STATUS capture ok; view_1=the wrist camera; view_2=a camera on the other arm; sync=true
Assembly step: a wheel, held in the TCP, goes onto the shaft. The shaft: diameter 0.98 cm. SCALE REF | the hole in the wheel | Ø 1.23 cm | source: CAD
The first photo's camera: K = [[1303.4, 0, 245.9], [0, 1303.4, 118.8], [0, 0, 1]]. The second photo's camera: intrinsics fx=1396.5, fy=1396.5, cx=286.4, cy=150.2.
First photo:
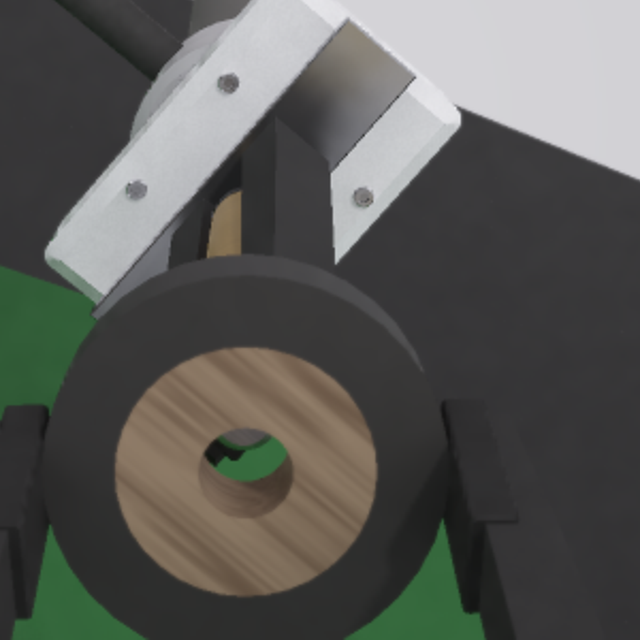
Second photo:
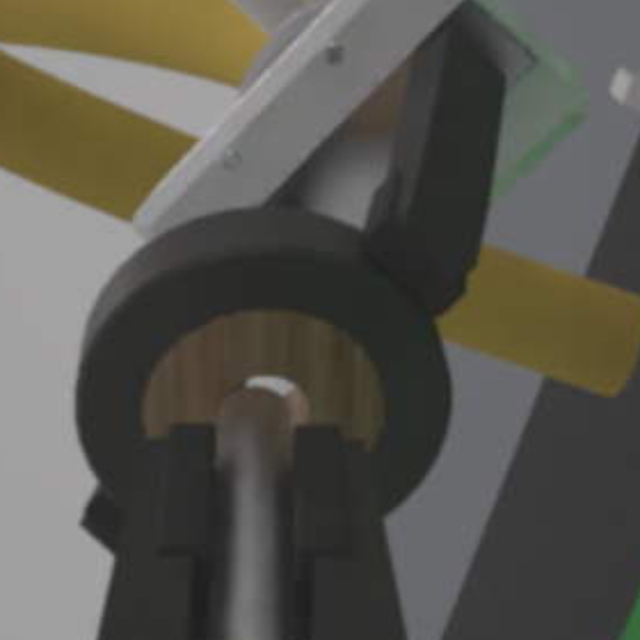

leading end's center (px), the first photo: (245, 438)
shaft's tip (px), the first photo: (243, 421)
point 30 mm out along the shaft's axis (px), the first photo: (240, 526)
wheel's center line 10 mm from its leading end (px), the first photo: (245, 468)
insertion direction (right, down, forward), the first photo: [0.01, -0.18, 0.98]
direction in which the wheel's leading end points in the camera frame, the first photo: [-0.01, -0.14, 0.99]
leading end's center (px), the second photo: (264, 413)
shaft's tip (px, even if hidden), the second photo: (254, 409)
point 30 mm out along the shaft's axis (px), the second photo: (256, 297)
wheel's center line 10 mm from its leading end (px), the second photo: (262, 372)
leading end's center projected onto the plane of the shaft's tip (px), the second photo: (264, 418)
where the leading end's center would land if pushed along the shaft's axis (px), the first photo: (245, 435)
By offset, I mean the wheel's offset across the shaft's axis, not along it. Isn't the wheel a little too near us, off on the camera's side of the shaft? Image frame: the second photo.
No
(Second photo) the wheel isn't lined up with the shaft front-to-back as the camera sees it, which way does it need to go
forward, toward the camera
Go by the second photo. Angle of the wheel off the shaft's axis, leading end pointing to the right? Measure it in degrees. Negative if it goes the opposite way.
2
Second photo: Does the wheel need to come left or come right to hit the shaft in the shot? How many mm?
Left, 1 mm
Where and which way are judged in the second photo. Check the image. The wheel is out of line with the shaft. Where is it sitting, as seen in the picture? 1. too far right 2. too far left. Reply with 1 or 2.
1
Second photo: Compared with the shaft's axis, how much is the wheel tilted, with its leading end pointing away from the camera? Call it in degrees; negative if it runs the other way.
1
